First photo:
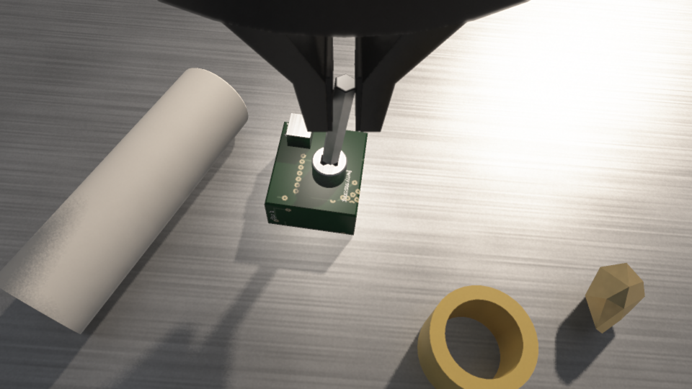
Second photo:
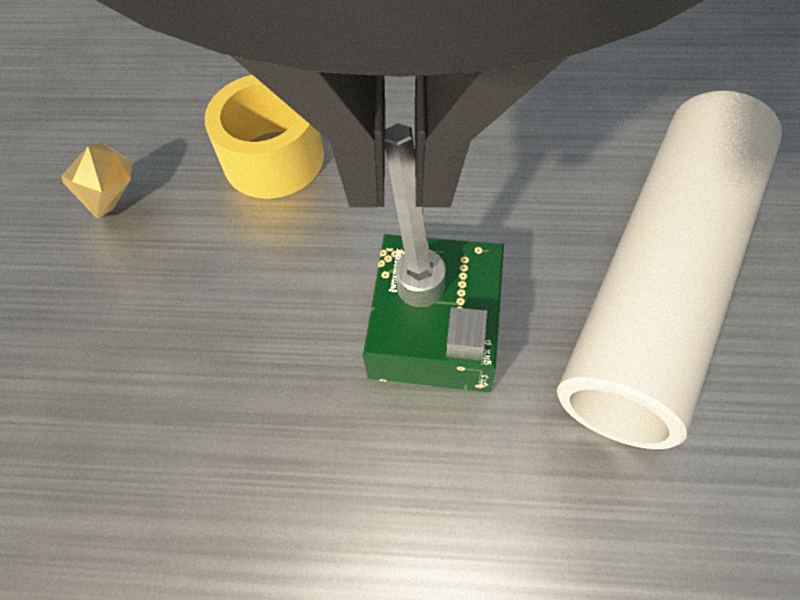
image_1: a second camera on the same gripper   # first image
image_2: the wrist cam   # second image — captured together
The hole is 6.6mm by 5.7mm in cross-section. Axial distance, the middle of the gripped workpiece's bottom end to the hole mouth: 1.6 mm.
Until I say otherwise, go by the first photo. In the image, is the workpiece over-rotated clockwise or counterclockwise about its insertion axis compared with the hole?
counterclockwise
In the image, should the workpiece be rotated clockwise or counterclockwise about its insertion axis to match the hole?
clockwise
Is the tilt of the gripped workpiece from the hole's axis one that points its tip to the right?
No
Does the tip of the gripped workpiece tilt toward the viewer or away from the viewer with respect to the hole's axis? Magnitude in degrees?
5° away
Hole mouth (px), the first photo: (329, 160)
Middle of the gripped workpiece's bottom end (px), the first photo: (330, 157)
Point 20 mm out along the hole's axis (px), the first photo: (331, 121)
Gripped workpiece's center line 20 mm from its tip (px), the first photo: (337, 123)
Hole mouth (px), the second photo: (420, 268)
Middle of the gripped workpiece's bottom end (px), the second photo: (419, 264)
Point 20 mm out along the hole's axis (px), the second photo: (418, 215)
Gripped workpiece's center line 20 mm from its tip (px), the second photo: (409, 203)
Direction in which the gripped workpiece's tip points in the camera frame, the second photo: [0.12, 0.56, 0.82]
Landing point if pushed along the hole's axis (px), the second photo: (419, 268)
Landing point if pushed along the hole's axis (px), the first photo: (330, 160)
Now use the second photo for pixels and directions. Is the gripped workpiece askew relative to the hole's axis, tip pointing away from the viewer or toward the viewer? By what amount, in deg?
5° toward
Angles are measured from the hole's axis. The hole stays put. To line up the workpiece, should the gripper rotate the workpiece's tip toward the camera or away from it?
Rotate the tip 5° away from the camera.
